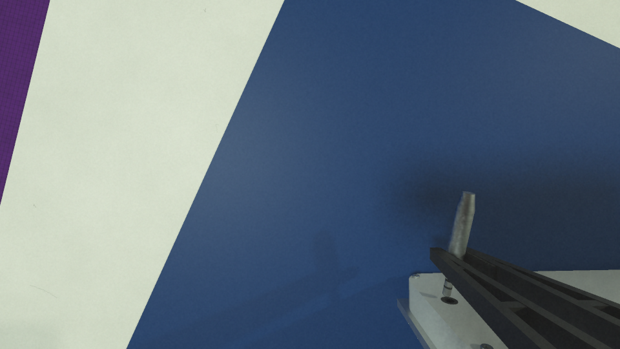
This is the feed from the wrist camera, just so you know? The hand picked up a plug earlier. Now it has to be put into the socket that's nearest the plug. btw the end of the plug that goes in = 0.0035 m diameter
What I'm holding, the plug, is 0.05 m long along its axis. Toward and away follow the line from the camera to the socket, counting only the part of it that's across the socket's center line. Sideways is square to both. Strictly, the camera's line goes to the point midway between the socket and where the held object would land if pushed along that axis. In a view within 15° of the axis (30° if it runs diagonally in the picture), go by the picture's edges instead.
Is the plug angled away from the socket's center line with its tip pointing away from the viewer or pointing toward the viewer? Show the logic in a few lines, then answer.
Tip at (446, 295)
30 mm back along its center line: (459, 235)
If it were straight, that would be at (445, 231)
The difference has a component of 1.8 px toward the viewer
At about 0.5 px/mm, that's 1.8 / 0.5 = 3.6 mm
Its back end leans asin(3.6 / 30) = 7° that way, so its tip points away from the viewer
Answer: Away

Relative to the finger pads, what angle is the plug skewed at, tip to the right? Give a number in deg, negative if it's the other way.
-6

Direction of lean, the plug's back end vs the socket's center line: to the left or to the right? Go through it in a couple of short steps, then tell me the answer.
Tip at (446, 295)
30 mm back along its center line: (459, 235)
If it were straight, that would be at (445, 231)
The difference has a component of 13.8 px to the right
At about 2.51 px/mm, that's 13.8 / 2.51 = 5.5 mm
Its back end leans asin(5.5 / 30) = 11° that way, so its tip points to the left
Answer: Right

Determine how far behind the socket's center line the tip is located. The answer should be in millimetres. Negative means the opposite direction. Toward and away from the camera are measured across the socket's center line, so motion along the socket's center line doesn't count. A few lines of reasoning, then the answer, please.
Tip at (446, 295), socket at (449, 300)
Gap along the axis ≈ 2.1 mm
Pushed straight in, it lands at (446, 299)
Its miss has a component of 0.3 px away from the viewer
Scale that way ≈ 0.97 px/mm
Offset = 0.3 / 0.97 = 0.3 mm
Answer: 0.3
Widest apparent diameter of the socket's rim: 10 px
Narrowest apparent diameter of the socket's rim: 4 px
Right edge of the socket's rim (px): (454, 301)
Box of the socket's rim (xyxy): [444, 298, 454, 302]
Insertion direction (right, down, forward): [0.02, 1.00, 0.02]
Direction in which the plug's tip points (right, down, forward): [-0.08, 0.97, 0.21]
